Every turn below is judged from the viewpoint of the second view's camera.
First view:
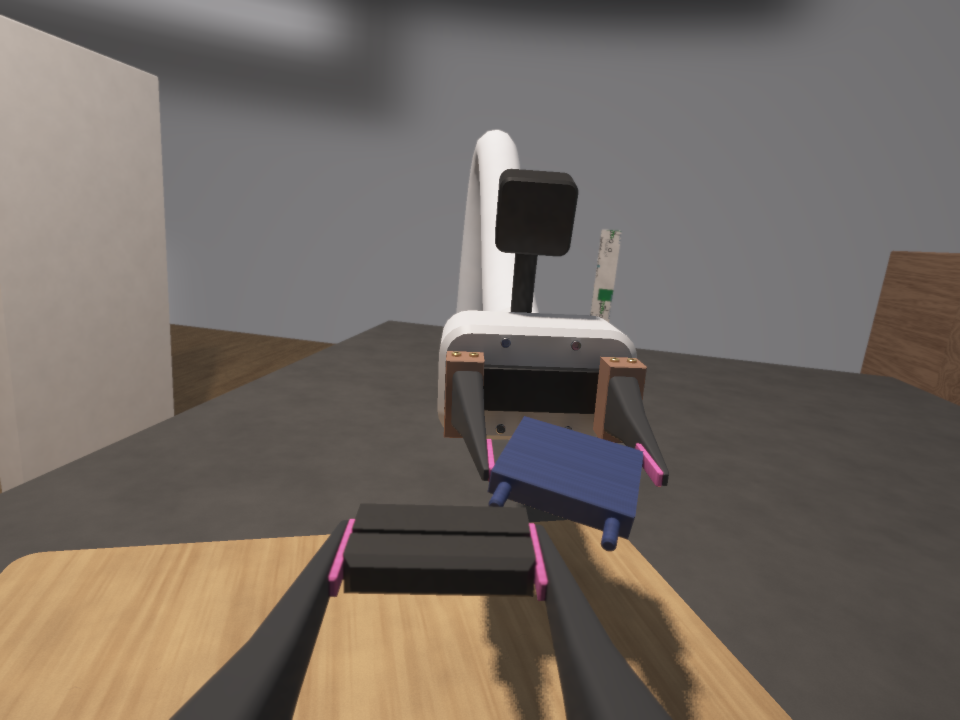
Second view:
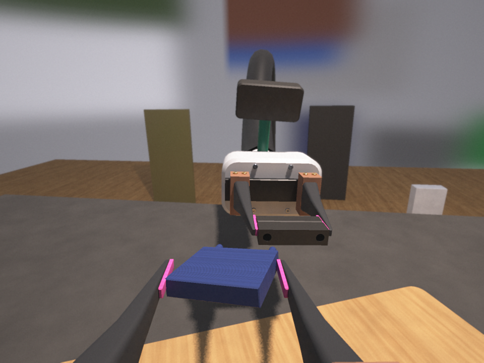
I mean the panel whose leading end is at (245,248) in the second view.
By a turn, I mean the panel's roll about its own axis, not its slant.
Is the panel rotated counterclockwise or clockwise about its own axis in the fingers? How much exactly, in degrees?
6° counterclockwise
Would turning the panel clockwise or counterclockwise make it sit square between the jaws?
clockwise
